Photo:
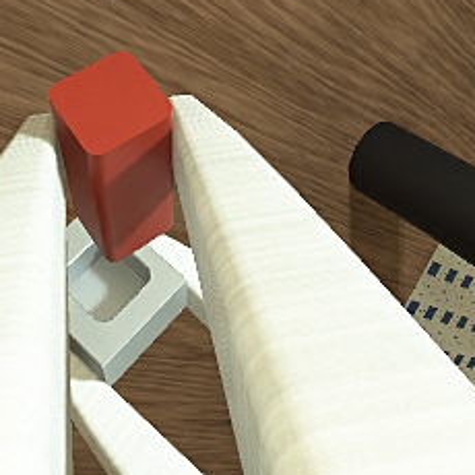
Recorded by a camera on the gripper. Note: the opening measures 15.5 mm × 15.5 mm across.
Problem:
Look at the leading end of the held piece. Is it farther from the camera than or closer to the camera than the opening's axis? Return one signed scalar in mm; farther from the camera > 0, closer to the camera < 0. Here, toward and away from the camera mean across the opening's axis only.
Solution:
-2.0

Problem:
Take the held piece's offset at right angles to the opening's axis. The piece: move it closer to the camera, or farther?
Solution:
Farther

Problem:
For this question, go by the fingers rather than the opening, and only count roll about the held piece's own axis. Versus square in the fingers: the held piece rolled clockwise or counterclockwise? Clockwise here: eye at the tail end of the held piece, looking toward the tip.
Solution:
Counterclockwise

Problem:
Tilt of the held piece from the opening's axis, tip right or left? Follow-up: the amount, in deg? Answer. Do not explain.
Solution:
0°

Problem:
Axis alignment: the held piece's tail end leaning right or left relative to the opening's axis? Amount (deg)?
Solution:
0°

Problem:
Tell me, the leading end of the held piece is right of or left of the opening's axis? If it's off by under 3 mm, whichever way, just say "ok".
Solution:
Right

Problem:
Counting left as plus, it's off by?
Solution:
-5.7 mm

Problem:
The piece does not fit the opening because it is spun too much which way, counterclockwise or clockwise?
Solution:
clockwise

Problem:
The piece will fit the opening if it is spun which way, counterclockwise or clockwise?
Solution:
counterclockwise

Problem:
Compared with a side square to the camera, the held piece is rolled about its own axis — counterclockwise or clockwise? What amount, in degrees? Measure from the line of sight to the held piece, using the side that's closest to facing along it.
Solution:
Counterclockwise, 26°
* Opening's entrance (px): (104, 276)
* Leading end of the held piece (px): (123, 214)
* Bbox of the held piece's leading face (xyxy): [69, 166, 178, 267]
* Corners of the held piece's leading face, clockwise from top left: (69, 205), (136, 166), (178, 224), (110, 267)
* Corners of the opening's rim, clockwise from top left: (54, 278), (105, 229), (154, 274), (103, 326)
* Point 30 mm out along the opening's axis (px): (93, 215)
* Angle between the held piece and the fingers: 62°
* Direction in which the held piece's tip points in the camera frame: [-0.02, 0.62, 0.78]
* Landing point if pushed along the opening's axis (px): (131, 279)
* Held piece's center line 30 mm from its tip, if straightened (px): (113, 130)
